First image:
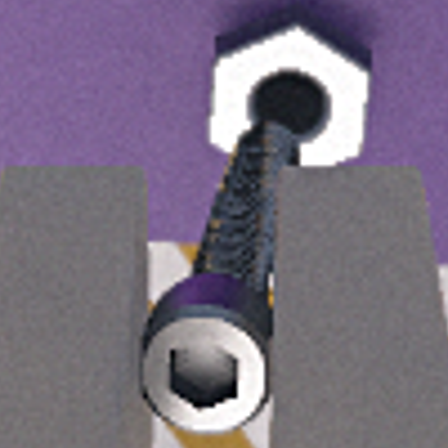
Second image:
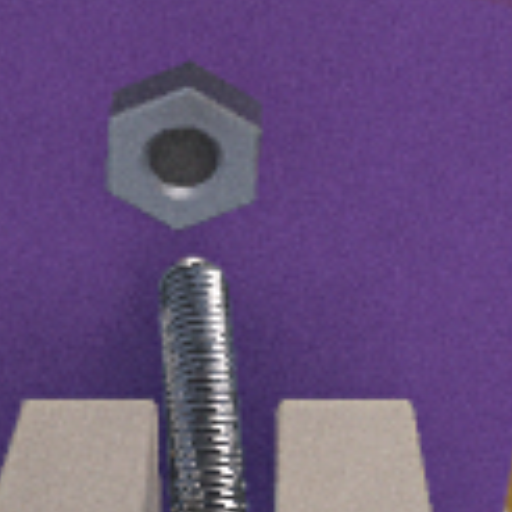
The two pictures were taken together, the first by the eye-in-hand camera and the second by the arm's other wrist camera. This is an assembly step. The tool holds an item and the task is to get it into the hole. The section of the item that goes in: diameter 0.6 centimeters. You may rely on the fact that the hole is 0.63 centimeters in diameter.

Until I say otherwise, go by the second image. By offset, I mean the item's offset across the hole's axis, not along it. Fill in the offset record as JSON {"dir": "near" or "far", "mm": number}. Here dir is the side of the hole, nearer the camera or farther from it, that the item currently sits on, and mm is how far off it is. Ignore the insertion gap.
{"dir": "far", "mm": 2.6}

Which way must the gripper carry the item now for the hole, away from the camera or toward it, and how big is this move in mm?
Toward the camera, 2.6 mm.

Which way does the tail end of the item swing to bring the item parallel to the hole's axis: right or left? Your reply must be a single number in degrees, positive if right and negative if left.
-5

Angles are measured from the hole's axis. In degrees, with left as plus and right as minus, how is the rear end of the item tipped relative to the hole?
-5°

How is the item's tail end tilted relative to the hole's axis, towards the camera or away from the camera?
away
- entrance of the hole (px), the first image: (288,108)
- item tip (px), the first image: (267,155)
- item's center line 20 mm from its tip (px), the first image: (238,255)
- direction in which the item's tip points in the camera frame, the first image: [0.09, -0.23, 0.97]
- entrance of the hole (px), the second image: (182,162)
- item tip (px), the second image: (193,282)
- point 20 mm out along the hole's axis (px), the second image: (171,296)
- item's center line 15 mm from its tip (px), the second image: (201,408)
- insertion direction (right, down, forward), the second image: [0.00, -0.51, 0.86]
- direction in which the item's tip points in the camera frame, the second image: [-0.09, -0.59, 0.80]
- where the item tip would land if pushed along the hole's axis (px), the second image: (200,188)
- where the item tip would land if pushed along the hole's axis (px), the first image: (271,78)

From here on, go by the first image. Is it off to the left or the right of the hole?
left

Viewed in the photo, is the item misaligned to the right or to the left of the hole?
Left
